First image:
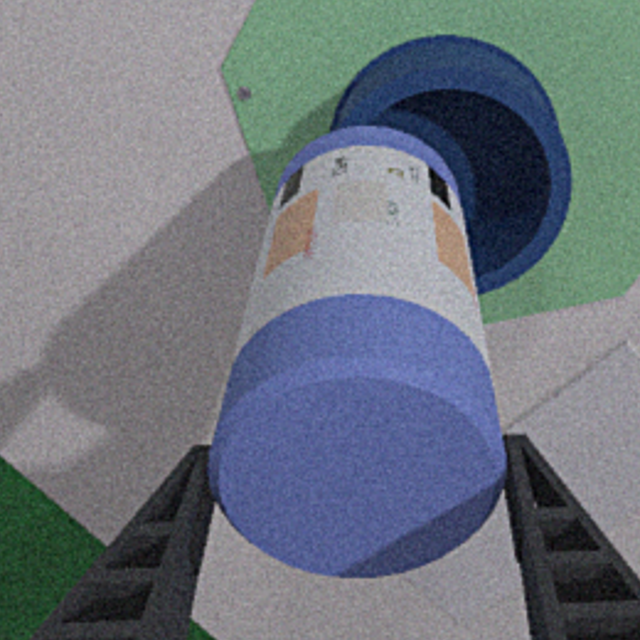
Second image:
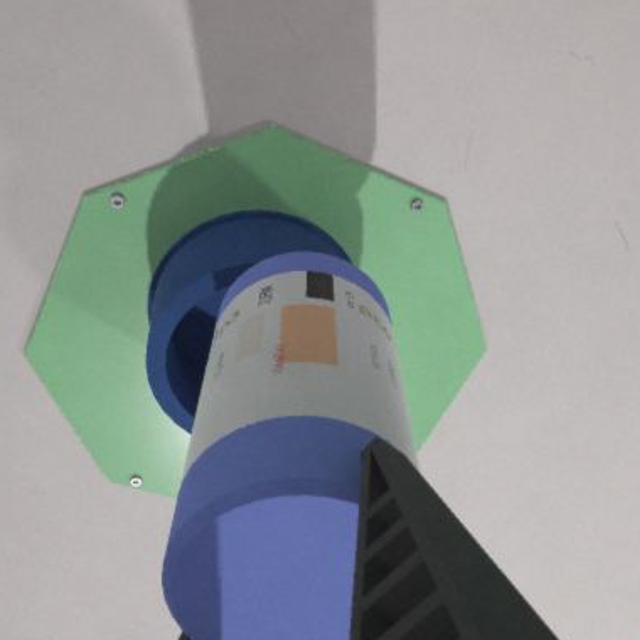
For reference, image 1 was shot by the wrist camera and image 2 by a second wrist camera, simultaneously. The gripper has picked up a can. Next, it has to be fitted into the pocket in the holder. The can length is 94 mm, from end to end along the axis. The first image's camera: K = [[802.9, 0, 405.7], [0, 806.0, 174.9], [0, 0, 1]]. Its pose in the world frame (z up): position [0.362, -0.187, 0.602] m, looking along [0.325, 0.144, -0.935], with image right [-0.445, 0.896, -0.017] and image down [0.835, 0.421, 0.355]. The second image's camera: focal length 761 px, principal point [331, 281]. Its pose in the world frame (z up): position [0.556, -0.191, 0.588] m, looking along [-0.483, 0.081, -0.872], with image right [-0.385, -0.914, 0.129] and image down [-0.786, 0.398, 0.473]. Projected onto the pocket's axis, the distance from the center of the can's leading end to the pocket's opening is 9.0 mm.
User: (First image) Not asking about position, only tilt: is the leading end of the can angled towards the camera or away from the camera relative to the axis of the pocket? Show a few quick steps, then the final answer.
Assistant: If it were straight, the can would be seen about 23° from end-on
It's seen about 29° from end-on
Its rear end leans 29 - 23 = 6° away from the camera, so its leading end points towards the camera
Final answer: Towards
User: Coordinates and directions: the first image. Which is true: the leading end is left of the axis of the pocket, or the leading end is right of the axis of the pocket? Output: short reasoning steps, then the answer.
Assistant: Leading end at [367, 208], pocket at [447, 189]
Gap along the axis ≈ 9.0 mm
Pushed straight in, it lands at [369, 195]
Its miss has a component of 77.3 px left
Scale that way ≈ 3.6 px/mm
Offset = 77.3 / 3.6 = 21.5 mm
Final answer: Left
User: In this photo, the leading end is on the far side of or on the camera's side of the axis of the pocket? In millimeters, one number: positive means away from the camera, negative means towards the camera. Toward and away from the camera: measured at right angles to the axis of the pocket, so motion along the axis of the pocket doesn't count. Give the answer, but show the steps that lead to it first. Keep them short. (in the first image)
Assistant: The first image: leading end at [367, 208], pocket at [447, 189]
The second image: leading end at [304, 327], pocket at [261, 363]
Let g be the gap along the axis, d the offset away from the first image's camera, and s the offset to the right in the first image
s ≈ -21.5 mm
In the first image it looks 3.1 mm out along the axis: 0.37 g + 0.92 d + 0.12 s = 3.1
In the second image it looks -9.1 mm out along the axis: 0.57 g - 0.57 d + 0.59 s = -9.1
Solving: g = 8.9 mm, d = 2.6 mm
Final answer: +2.6
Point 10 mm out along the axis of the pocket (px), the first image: [448, 203]
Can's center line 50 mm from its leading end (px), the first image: [363, 322]
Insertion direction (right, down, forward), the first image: [0.02, -0.36, 0.93]
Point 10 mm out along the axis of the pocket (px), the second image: [262, 382]
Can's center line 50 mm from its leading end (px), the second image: [303, 437]
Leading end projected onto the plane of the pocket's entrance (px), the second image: [301, 311]
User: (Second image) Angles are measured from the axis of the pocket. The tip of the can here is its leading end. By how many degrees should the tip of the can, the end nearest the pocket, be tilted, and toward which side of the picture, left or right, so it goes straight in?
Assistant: 6° to the left
